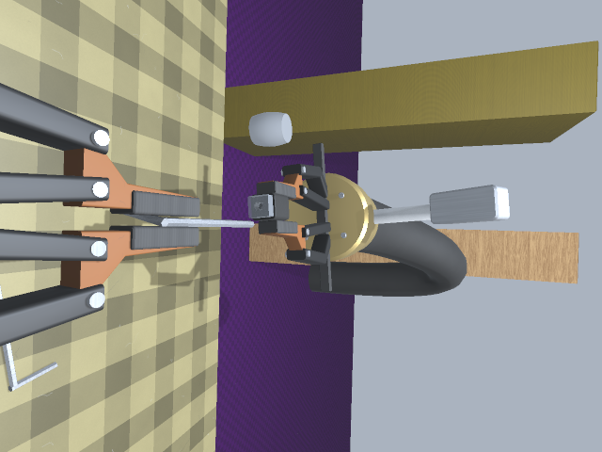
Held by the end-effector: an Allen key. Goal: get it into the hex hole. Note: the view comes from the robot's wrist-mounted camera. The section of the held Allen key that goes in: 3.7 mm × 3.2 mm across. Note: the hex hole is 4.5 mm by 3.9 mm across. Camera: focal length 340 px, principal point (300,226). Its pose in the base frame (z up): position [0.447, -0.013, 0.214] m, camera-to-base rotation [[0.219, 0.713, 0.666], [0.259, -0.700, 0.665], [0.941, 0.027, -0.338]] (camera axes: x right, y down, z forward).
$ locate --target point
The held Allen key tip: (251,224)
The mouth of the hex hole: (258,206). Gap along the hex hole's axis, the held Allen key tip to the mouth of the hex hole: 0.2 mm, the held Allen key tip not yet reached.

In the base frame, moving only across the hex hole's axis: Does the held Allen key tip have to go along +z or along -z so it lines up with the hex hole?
+z

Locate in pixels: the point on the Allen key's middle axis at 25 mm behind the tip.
(225,223)

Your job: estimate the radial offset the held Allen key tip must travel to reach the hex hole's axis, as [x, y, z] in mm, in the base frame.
[-7.3, 7.0, 3.6]

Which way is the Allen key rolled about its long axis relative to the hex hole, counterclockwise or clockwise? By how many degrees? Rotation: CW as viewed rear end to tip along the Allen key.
Hard to tell from this view: somewhere between 23° clockwise and 17° counterclockwise. I'd look again from closer, or from another side.

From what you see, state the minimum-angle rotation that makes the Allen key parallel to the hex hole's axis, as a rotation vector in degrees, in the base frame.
[0, 0, 0]

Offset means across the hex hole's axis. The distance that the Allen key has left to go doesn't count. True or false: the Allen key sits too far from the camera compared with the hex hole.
True

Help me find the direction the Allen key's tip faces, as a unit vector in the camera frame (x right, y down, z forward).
[0.38, 0.01, 0.92]

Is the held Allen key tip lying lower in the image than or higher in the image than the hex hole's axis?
lower

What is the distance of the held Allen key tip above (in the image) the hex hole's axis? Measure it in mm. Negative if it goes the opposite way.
-10.2

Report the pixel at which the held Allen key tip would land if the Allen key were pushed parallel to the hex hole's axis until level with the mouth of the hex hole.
(251,224)

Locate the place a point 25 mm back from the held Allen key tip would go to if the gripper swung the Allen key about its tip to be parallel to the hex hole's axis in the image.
(225,223)
